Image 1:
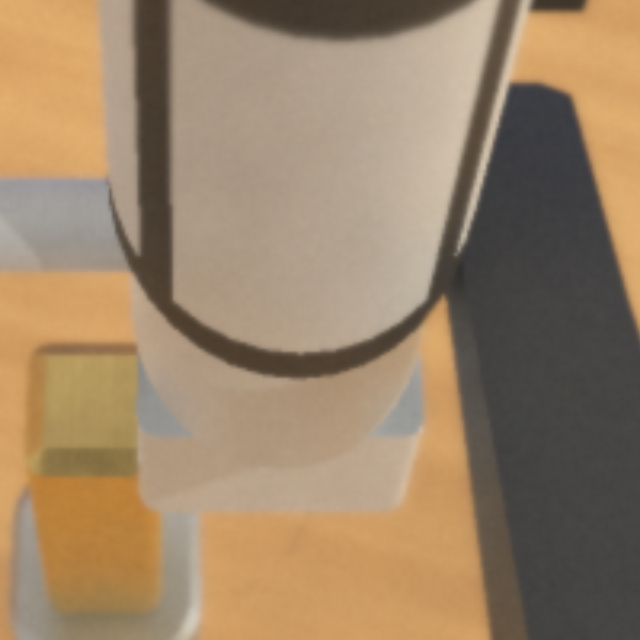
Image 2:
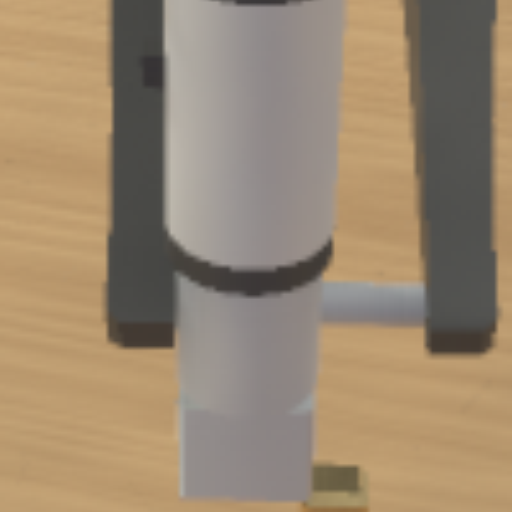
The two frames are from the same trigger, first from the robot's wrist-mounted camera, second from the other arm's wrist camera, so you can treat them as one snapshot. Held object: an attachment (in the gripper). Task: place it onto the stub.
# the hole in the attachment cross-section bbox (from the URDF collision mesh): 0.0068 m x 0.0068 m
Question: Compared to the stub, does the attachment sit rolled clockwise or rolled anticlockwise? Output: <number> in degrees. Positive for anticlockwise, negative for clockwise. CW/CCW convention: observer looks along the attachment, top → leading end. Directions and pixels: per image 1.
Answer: 0

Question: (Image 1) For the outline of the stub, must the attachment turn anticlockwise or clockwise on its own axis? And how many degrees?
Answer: 0°

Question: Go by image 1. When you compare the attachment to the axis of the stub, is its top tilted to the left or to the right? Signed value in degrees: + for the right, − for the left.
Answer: 0

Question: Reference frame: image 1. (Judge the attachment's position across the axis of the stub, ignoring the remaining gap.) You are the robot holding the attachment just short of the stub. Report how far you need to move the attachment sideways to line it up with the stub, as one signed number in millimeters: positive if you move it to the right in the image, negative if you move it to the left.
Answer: -8 mm

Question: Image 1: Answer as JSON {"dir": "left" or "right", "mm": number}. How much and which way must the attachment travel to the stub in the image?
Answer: {"dir": "left", "mm": 8}

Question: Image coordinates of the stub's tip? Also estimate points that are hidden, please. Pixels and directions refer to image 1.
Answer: (91, 400)

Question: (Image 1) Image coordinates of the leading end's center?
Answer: (268, 381)

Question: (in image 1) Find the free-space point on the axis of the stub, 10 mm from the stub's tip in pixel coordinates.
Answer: (84, 319)

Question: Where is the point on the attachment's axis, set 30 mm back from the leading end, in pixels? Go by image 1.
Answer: (298, 75)

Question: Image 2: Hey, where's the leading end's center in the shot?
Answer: (245, 464)

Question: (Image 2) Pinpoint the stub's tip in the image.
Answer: (335, 478)

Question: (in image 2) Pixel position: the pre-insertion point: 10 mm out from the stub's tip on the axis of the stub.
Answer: (340, 389)

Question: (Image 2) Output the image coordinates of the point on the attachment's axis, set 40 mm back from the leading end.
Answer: (254, 54)

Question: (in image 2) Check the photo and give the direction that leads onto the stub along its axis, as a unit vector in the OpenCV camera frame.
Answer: [-0.04, 0.79, 0.62]

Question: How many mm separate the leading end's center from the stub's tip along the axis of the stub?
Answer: 2 mm

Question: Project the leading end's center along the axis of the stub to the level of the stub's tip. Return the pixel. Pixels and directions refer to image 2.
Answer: (245, 478)

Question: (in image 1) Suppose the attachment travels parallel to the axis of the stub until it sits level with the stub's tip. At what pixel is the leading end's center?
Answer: (267, 394)

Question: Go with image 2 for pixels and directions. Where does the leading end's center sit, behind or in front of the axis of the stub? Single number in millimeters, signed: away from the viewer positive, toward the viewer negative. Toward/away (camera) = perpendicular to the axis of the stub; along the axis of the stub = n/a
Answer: -1

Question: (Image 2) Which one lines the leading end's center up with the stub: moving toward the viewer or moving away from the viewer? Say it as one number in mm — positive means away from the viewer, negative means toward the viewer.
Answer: 1
